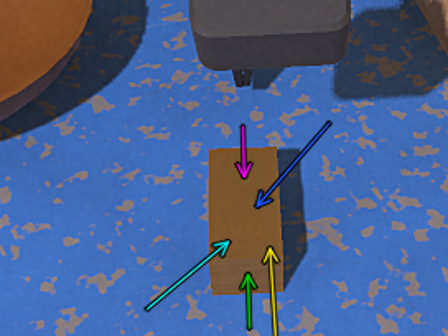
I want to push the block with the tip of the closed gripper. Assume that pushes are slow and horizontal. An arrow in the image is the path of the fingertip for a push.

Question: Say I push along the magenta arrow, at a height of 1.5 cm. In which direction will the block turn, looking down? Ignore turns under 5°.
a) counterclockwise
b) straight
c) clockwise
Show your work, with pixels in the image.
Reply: The push goes from (242, 126) to (244, 176).
In the image, it goes mostly down.
The center of mass is at (245, 218). Projected to the push's height, it's at (244, 210).
The push's line passes through the center of mass.
Pushing down, through the center of mass, slides it with almost no turn.
Answer: b
